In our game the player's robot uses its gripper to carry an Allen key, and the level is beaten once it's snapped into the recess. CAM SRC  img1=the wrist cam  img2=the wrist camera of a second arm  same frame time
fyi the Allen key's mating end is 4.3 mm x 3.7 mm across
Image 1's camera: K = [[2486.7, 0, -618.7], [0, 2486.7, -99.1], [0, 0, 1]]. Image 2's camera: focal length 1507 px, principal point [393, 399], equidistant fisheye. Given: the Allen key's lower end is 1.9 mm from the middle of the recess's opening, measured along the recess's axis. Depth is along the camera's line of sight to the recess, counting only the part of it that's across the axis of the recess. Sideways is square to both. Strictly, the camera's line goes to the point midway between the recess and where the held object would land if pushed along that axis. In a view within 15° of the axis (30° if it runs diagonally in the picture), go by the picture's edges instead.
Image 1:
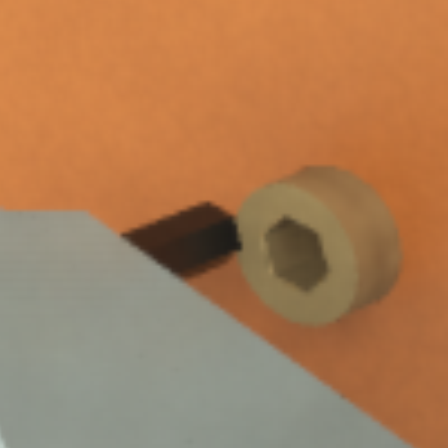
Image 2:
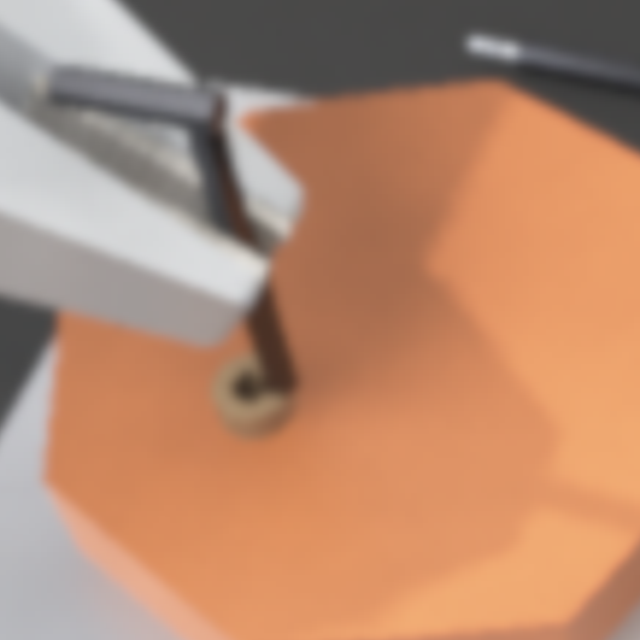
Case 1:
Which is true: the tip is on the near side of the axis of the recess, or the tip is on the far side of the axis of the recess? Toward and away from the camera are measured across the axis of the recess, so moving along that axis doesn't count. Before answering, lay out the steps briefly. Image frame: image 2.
Image 2: tip at [282, 384], recess at [250, 385]
Image 1: tip at [218, 231], recess at [294, 254]
Let g be the gap along the axis, d the offset away from image 2's camera, and s the offset to the right in image 2
s ≈ 3.6 mm
In image 2 it looks -1.0 mm out along the axis: 0.61 g + 0.79 d - 0.01 s = -1.0
In image 1 it looks -3.3 mm across the axis (down is positive): 0.98 d - 0.18 s = -3.3
Solving: g = 1.9 mm, d = -2.7 mm
Answer: near side
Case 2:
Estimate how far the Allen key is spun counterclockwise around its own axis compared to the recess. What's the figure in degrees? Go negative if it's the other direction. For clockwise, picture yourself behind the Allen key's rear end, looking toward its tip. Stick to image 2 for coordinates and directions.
-1
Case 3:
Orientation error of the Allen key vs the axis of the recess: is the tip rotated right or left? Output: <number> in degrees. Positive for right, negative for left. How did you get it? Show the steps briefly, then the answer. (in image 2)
Tip at [282, 384]
30 mm back along its center line: [231, 214]
If it were straight, that would be at [233, 208]
The difference has a component of 4.0 px left
At about 10.01 px/mm, that's 4.0 / 10.01 = 0.4 mm
Its rear end leans asin(0.4 / 30) = 1° that way, so its tip points right
Answer: 1
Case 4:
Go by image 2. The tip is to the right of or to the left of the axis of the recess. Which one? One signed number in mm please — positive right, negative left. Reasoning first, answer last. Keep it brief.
Tip at [282, 384], recess at [250, 385]
Gap along the axis ≈ 1.9 mm
Pushed straight in, it lands at [285, 394]
Its miss has a component of 30.8 px right
Scale that way ≈ 8.55 px/mm
Offset = 30.8 / 8.55 = 3.6 mm
Answer: 3.6
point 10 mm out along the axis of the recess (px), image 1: [190, 301]
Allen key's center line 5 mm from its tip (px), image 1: [167, 252]
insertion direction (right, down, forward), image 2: [0.11, 0.58, 0.81]
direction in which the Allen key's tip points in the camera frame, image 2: [0.11, 0.56, 0.82]
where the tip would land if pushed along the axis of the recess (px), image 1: [238, 223]
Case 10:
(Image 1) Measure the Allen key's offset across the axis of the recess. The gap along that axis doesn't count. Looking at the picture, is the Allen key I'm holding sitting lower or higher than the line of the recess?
higher
